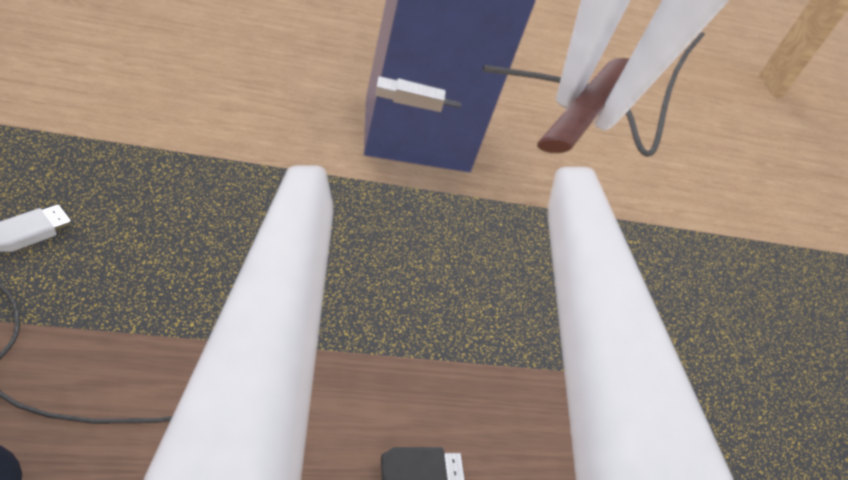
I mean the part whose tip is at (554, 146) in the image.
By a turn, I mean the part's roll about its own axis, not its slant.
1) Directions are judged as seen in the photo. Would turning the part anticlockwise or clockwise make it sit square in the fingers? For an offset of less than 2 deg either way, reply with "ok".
clockwise
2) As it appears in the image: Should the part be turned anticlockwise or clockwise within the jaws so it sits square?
clockwise
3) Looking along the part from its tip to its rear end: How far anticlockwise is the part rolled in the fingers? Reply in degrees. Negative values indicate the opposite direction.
31
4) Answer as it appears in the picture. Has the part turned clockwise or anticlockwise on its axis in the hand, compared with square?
anticlockwise
